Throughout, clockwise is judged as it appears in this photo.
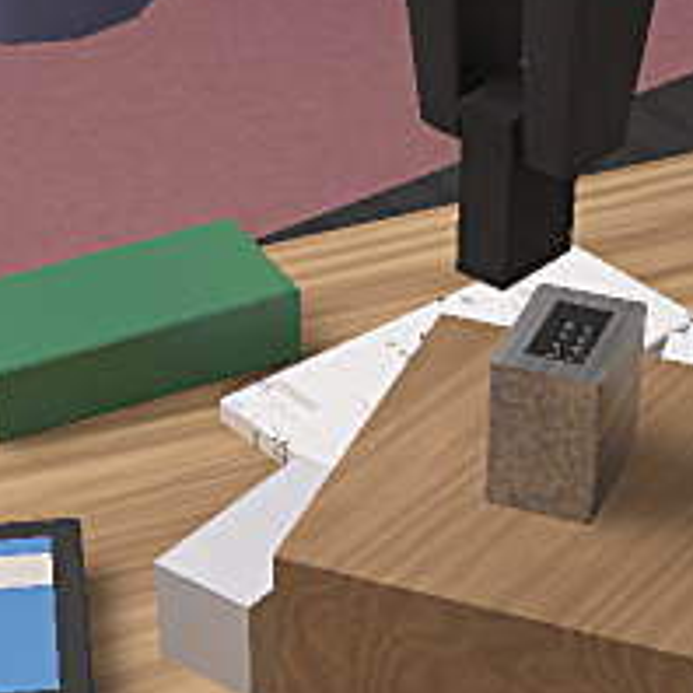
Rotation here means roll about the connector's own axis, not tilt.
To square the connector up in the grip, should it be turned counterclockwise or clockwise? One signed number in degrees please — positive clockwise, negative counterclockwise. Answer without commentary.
0
